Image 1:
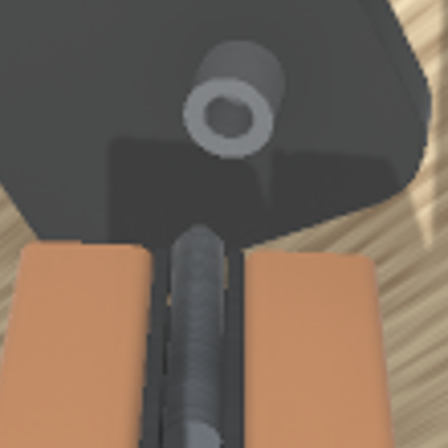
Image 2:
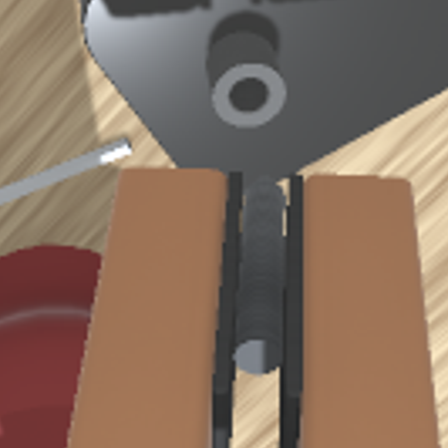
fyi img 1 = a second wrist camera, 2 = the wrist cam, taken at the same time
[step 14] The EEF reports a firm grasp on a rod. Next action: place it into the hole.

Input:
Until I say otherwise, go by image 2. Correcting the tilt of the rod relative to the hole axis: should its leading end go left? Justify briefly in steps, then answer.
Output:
Leading end at [265, 182]
30 mm back along its center line: [259, 328]
If it were straight, that would be at [302, 325]
The difference has a component of 42.1 px left
At about 8.28 px/mm, that's 42.1 / 8.28 = 5.1 mm
Its tail end leans asin(5.1 / 30) = 10° that way, so its leading end points right
Final answer: yes
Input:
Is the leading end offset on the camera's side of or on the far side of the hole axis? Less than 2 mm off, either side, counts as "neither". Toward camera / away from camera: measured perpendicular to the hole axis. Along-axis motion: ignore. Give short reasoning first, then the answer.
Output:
Image 2: leading end at [265, 182], hole at [249, 95]
Image 1: leading end at [199, 232], hole at [228, 118]
Let g be the gap along the axis, d the offset away from image 2's camera, and s the offset to the right in image 2
s ≈ -0.9 mm
In image 2 it looks 12.0 mm out along the axis: 0.54 g + 0.84 d = 12.0
In image 1 it looks 13.0 mm out along the axis: 0.54 g - 0.74 d + 0.39 s = 13.0
Solving: g = 23.6 mm, d = -0.9 mm
Final answer: neither
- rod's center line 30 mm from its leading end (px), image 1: [192, 408]
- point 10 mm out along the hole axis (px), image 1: [213, 162]
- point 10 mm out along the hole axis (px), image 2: [258, 131]
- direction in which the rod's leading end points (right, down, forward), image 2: [0.02, -0.65, 0.76]
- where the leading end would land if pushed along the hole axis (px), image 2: [242, 93]
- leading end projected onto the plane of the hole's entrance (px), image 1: [236, 123]
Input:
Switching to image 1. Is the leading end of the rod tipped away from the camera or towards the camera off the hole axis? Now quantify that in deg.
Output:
away, 3°
